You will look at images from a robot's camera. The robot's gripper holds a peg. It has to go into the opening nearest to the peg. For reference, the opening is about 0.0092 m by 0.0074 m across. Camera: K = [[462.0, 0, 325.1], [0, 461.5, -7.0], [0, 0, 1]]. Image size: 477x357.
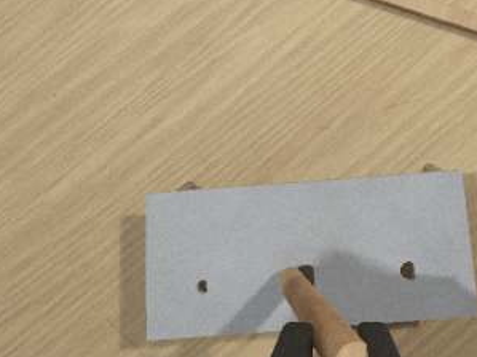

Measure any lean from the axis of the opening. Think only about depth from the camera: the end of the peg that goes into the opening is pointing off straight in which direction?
Away from the camera
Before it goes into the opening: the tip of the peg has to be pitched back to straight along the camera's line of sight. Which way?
Toward the lens
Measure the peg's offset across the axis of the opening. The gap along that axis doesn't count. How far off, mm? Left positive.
5.3 mm
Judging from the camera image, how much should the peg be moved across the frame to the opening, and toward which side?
5.3 mm toward the right
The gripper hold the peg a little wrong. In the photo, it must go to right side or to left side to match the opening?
Right side
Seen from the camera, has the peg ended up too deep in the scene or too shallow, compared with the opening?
Too shallow
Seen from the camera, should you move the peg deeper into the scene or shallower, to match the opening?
Deeper
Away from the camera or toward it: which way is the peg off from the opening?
toward
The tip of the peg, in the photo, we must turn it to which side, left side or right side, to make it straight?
right
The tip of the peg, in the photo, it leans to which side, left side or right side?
left
